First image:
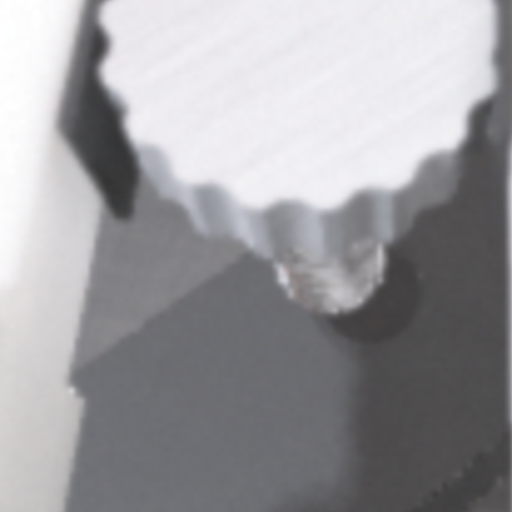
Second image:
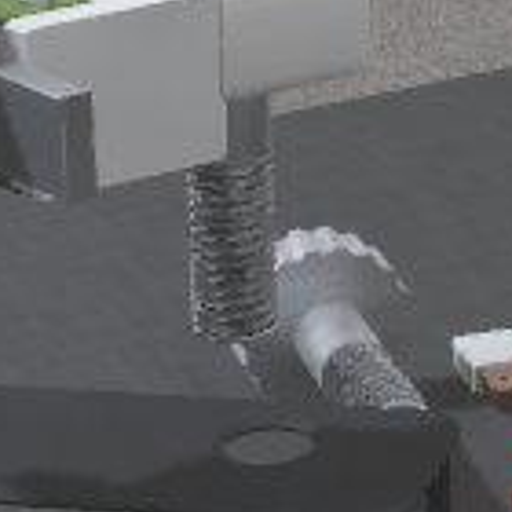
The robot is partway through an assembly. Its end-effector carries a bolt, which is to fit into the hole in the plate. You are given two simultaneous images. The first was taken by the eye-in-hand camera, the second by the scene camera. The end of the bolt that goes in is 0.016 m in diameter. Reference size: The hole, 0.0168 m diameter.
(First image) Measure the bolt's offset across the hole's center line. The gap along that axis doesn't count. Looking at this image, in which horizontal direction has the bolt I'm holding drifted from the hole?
To the left.

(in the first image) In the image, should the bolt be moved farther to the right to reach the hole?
Yes

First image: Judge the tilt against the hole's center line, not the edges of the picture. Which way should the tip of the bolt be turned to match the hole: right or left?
Right

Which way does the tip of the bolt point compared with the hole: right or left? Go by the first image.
Left

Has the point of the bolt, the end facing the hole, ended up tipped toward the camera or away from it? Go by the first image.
Away from it

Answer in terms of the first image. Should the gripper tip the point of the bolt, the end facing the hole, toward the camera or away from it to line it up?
Toward the camera

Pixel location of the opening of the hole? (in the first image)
(370, 292)

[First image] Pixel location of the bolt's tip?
(331, 263)

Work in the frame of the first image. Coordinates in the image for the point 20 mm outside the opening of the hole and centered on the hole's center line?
(360, 252)

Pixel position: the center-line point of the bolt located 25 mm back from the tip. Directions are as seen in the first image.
(325, 203)

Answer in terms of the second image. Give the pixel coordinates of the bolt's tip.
(235, 326)

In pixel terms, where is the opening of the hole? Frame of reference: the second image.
(268, 440)

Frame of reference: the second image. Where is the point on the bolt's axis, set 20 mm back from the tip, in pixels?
(231, 226)

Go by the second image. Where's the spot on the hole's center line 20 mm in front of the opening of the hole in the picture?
(260, 339)

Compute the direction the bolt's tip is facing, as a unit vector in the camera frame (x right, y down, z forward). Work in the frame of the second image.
[0.07, 0.92, 0.38]

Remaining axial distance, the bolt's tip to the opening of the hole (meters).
0.0220 m

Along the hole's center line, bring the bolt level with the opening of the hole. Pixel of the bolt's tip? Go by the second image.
(244, 438)

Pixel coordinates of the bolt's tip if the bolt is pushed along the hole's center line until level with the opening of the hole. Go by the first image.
(346, 306)

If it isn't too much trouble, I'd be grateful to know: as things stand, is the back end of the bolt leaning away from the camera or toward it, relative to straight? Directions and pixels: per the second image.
Toward

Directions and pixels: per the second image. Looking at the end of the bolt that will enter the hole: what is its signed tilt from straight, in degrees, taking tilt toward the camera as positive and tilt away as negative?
-3.9°
